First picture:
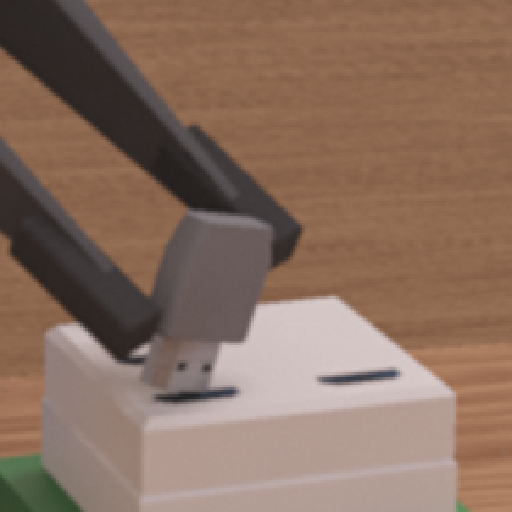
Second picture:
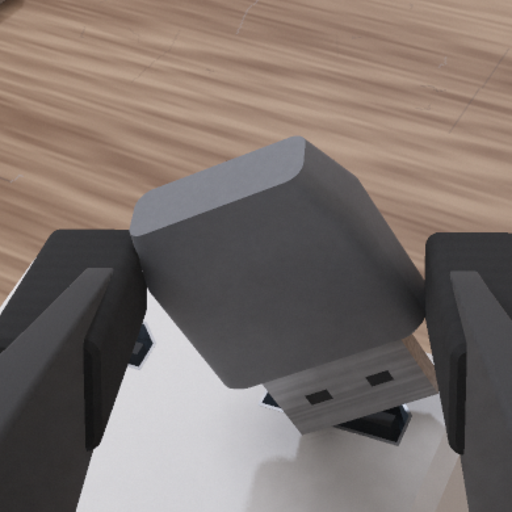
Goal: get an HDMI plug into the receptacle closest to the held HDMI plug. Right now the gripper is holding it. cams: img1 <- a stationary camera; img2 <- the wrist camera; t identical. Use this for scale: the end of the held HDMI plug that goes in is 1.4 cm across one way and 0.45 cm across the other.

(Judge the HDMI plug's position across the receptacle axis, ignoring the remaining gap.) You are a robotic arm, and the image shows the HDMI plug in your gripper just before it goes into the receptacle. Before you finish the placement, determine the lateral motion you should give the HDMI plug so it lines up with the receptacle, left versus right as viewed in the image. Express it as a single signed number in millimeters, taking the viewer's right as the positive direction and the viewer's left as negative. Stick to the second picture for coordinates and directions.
-3.0 mm

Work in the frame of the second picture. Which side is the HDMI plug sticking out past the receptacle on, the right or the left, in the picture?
right

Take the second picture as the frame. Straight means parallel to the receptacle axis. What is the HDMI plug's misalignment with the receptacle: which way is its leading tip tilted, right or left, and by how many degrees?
Right, 13.3 degrees

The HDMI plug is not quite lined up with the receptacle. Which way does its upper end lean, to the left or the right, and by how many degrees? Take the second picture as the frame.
To the left, 13.3°

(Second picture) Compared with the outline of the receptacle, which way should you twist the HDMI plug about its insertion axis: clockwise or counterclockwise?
Twist it clockwise.

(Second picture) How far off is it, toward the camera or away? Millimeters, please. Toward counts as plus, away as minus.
+2.3 mm

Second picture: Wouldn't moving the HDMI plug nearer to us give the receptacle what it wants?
No

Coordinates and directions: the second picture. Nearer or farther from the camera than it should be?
nearer

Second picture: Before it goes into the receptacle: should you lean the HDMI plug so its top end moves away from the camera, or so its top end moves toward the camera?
toward

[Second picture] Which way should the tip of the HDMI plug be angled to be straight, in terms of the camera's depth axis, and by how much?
Away from the camera, 11.1°
